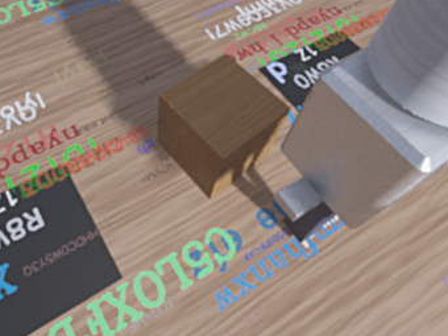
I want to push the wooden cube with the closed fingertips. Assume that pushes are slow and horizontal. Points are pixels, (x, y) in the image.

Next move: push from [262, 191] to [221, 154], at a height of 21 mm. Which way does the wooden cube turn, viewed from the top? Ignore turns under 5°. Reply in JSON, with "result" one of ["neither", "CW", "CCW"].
{"result": "CW"}
